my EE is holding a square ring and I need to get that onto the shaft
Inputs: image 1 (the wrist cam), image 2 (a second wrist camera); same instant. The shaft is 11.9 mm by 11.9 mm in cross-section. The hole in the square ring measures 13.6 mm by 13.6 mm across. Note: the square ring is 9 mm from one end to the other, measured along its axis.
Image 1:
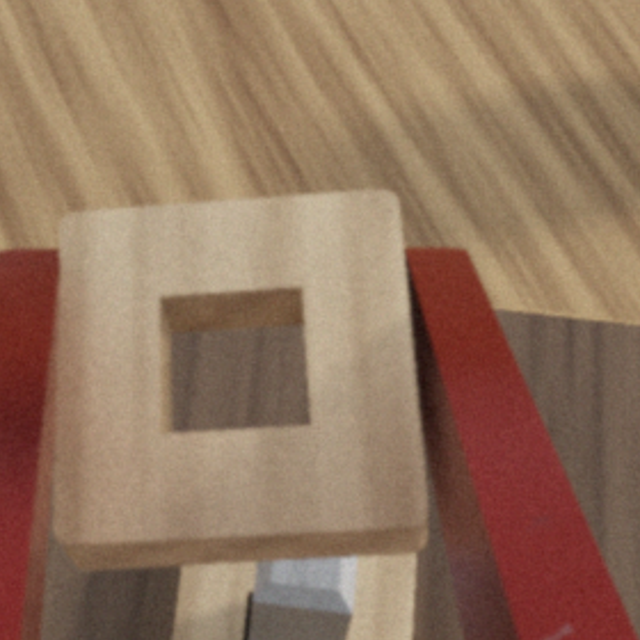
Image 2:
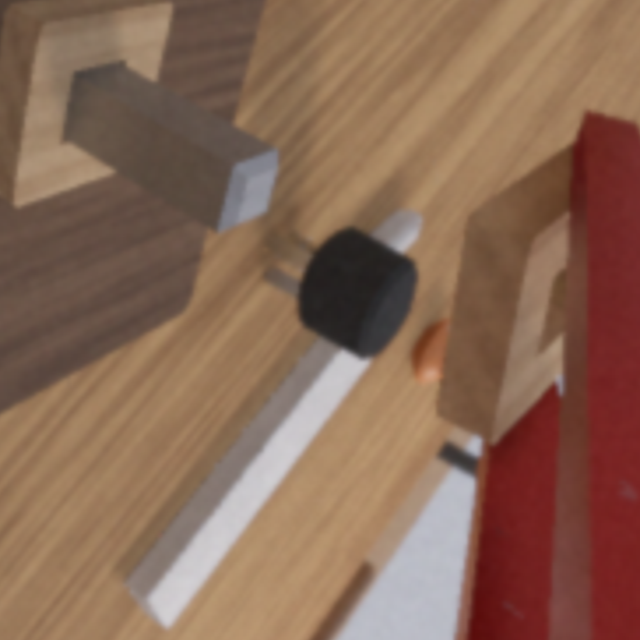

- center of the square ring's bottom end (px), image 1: (241, 393)
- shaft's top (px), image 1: (308, 553)
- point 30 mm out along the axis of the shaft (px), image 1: (326, 453)
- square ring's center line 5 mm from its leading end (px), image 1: (236, 375)
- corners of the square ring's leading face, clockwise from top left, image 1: (77, 252), (398, 229), (428, 554), (71, 572)
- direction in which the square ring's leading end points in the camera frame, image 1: [0.12, 0.48, 0.87]
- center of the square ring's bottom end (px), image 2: (510, 272)
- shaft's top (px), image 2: (257, 195)
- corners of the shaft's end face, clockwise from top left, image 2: (248, 179), (277, 167), (265, 211), (236, 225)
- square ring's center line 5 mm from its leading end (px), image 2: (541, 286)
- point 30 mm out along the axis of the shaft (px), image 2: (417, 284)
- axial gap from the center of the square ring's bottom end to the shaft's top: 42.5 mm
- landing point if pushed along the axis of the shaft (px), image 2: (269, 144)
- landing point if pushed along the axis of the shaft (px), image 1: (232, 546)
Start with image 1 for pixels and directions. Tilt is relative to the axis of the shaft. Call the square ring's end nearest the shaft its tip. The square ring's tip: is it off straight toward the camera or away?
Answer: Away, by 6°.
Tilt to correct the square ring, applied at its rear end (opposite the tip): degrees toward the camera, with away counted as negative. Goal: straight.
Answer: -6°
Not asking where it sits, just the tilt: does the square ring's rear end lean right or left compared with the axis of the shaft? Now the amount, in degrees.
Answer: left, 6°
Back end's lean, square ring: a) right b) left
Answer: b
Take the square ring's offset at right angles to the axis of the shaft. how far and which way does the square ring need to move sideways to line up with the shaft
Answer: 9.1 mm right
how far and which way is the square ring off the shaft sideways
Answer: 9.1 mm left
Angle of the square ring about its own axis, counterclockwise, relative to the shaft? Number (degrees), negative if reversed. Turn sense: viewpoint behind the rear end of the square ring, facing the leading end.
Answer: 8
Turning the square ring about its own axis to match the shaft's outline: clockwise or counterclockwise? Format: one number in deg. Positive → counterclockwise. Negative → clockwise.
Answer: -8
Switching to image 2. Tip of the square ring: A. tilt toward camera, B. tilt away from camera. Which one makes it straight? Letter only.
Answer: A
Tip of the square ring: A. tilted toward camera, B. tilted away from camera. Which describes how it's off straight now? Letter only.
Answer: B
